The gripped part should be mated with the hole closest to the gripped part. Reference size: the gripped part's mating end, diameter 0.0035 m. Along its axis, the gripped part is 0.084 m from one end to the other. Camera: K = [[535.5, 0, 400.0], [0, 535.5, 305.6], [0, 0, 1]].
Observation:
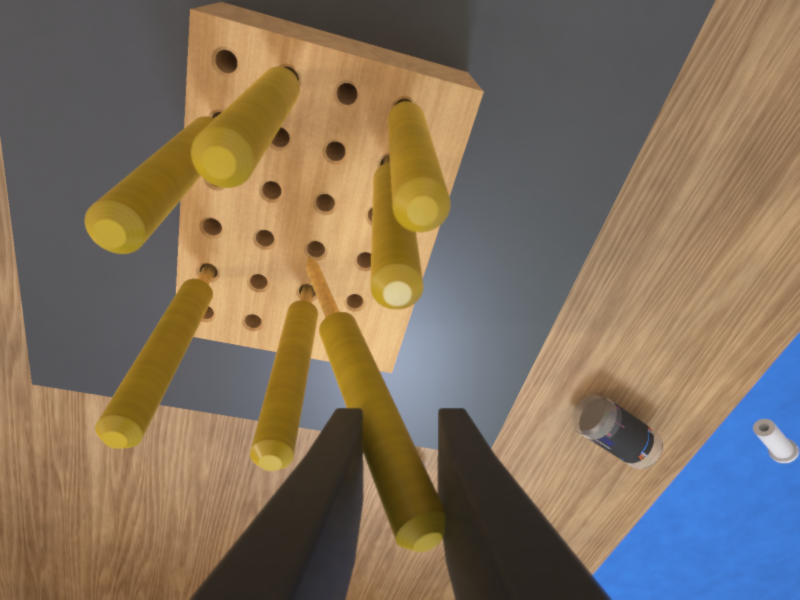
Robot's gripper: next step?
Swing the gripped part's rear end 17.9 degrees left, pivoting on its tip. Move the gripped part 1.5 mm right and 1.8 mm farther from the camera. Then guide it straight in.
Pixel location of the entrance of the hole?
[315, 250]
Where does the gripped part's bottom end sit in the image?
[308, 257]
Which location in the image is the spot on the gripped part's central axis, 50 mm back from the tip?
[361, 383]
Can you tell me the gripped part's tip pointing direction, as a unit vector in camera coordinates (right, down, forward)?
[-0.33, -0.56, 0.76]
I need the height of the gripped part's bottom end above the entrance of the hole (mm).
8.2 mm
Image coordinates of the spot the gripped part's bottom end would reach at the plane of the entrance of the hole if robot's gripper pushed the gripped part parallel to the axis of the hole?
[311, 243]
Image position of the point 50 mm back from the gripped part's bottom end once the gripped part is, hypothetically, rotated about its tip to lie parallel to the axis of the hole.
[278, 381]
